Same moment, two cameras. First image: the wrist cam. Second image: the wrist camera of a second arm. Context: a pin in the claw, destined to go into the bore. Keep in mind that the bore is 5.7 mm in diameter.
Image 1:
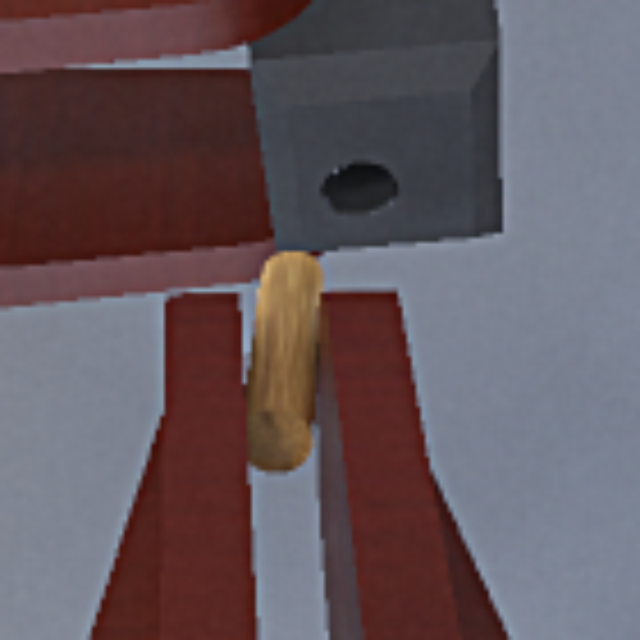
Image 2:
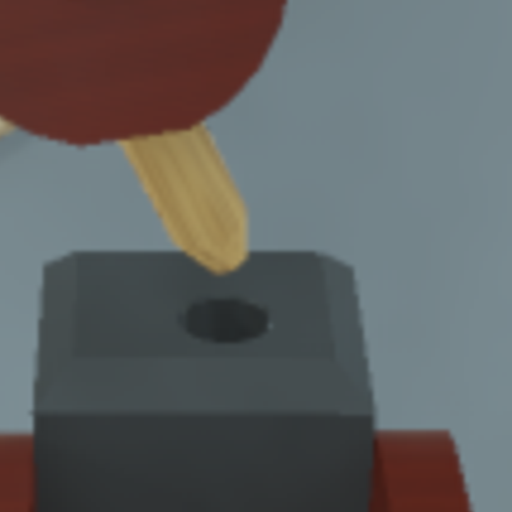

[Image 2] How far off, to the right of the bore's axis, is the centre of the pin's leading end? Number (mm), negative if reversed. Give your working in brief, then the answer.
Tip at [229, 261], bore at [225, 317]
Gap along the axis ≈ 6.9 mm
Pushed straight in, it lands at [226, 362]
Its miss has a component of 2.4 px right
Scale that way ≈ 16.04 px/mm
Offset = 2.4 / 16.04 = 0.1 mm
Final answer: 0.1
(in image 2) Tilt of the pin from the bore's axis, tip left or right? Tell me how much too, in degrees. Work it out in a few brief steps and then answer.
Tip at [229, 261]
10 mm back along its center line: [155, 120]
If it were straight, that would be at [232, 101]
The difference has a component of 77.1 px left
At about 17.76 px/mm, that's 77.1 / 17.76 = 4.3 mm
Its back end leans asin(4.3 / 10) = 25° that way, so its tip points right
Final answer: 25° right
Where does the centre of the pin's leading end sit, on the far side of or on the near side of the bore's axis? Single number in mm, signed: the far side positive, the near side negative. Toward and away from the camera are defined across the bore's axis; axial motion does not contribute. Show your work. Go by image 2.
Image 2: tip at [229, 261], bore at [225, 317]
Image 1: tip at [294, 264], bore at [360, 190]
Let g be the gap along the axis, d the offset away from image 2's camera, and s the offset to the right in image 2
s ≈ 0.1 mm
In image 2 it looks 3.3 mm out along the axis: 0.87 g + 0.5 d = 3.3
In image 1 it looks -5.4 mm across the axis (right is positive): 1.0 d - 0.04 s = -5.4
Solving: g = 6.9 mm, d = -5.4 mm
Final answer: -5.4
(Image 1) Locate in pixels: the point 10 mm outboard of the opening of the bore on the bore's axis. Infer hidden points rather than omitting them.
[368, 290]
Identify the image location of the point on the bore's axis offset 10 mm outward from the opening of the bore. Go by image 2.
[228, 171]
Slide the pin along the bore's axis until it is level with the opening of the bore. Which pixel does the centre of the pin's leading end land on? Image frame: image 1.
[290, 195]
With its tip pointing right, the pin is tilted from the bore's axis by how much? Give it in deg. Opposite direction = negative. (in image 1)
3
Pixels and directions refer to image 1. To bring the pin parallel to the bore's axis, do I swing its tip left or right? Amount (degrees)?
3° left
